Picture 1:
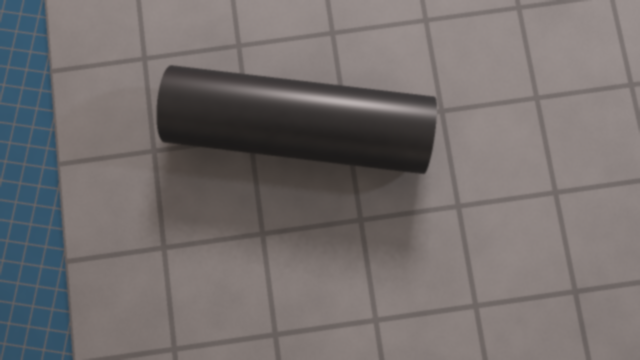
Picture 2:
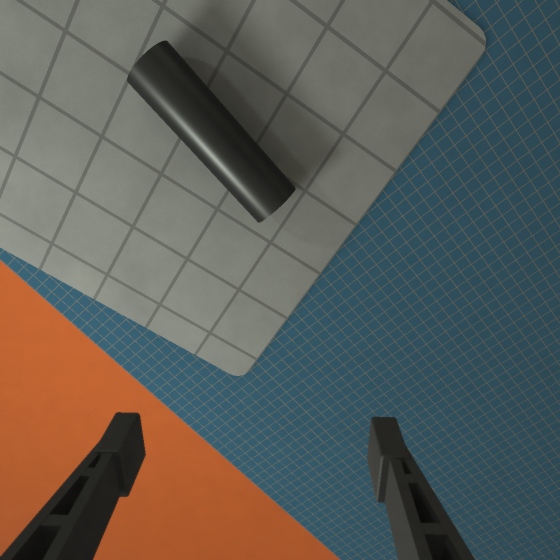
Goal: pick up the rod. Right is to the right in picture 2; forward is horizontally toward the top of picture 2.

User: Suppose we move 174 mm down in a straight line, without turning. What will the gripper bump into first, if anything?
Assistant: Nothing
